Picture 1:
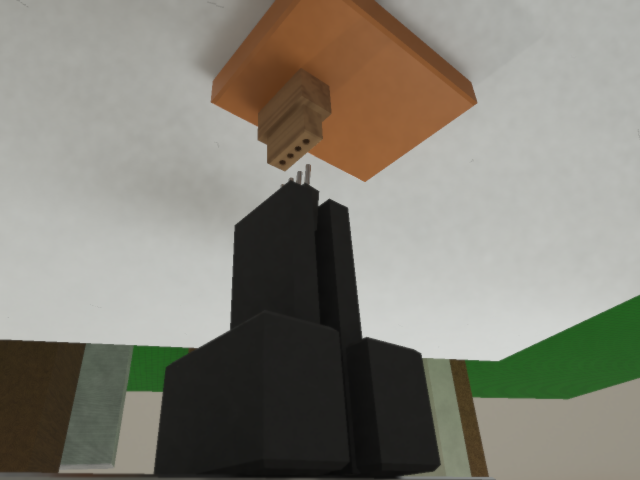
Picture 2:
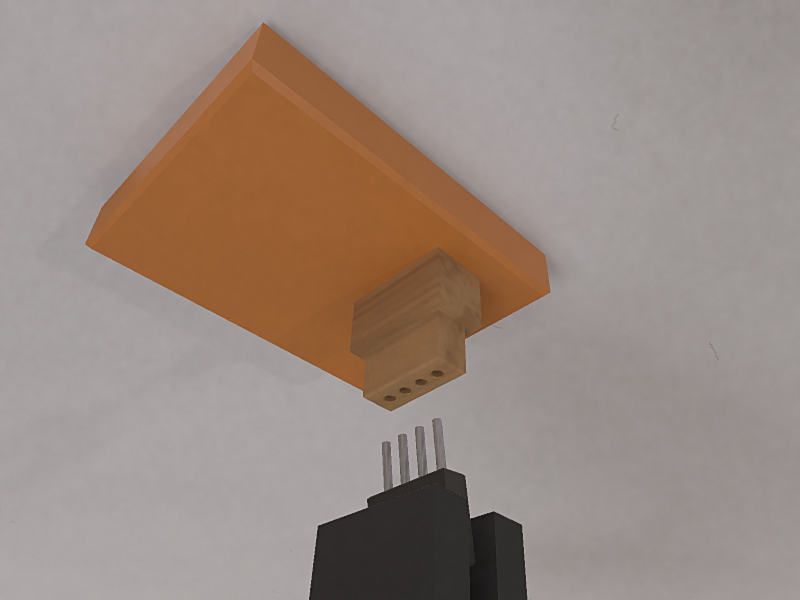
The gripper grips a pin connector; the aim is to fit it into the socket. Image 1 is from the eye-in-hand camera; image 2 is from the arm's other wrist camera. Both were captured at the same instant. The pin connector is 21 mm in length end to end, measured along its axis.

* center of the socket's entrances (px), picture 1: (294, 152)
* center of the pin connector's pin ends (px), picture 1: (295, 175)
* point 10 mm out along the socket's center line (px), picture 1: (294, 182)
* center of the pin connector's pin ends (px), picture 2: (410, 431)
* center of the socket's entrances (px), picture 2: (413, 387)
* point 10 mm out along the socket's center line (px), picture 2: (411, 445)
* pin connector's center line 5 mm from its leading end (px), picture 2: (413, 463)
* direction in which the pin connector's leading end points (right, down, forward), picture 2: [-0.07, -0.82, 0.57]
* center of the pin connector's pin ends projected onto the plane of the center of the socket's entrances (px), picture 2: (411, 387)
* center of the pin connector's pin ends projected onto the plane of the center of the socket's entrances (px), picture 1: (294, 152)
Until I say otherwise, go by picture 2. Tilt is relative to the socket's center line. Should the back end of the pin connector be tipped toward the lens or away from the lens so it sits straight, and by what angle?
Toward the lens, 5°
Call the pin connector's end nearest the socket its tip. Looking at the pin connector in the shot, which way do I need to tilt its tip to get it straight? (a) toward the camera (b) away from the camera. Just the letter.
b
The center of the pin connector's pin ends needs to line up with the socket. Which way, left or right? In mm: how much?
0 mm
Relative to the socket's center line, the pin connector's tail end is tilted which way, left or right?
right
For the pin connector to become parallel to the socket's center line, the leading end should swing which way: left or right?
right
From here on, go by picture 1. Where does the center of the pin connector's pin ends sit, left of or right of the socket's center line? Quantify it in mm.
0 mm
